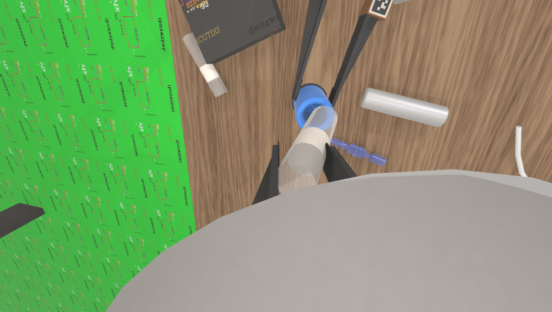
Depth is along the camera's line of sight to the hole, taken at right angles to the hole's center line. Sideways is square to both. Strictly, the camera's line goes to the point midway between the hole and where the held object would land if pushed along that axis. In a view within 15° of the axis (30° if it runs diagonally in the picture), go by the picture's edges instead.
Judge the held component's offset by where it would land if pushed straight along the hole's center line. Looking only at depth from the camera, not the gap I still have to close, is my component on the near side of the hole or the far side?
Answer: It's on the near side.
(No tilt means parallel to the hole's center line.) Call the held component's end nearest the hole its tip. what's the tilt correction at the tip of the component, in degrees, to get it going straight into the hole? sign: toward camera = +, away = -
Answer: +8.7°
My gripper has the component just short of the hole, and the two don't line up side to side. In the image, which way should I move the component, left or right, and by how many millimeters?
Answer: Left, 6.0 mm
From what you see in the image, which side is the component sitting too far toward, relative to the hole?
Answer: The right
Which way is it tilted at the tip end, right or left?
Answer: right
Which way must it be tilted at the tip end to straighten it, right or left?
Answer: left
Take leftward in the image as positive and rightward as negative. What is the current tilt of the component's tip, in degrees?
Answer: -16.0°
